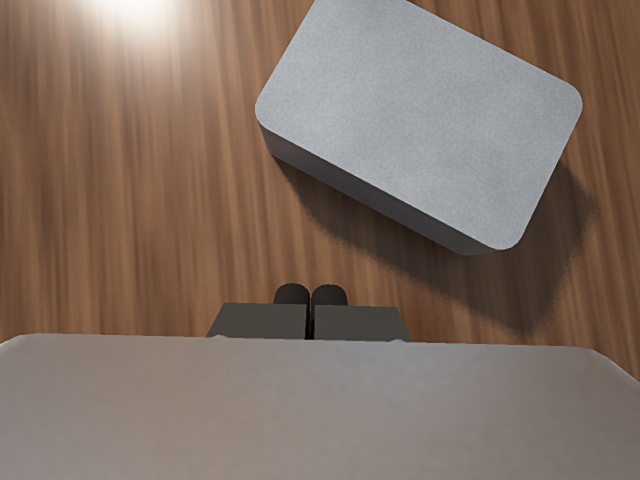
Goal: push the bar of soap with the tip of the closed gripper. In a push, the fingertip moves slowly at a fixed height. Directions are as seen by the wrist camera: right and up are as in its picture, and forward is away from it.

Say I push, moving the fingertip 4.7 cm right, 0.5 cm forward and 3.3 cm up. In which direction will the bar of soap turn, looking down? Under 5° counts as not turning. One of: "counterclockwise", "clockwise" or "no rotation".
counterclockwise

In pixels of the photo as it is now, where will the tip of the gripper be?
(451, 197)

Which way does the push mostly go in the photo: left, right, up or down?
right

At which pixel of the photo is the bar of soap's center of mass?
(409, 123)

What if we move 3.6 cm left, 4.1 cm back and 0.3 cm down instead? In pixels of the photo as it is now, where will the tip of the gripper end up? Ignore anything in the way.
(139, 340)
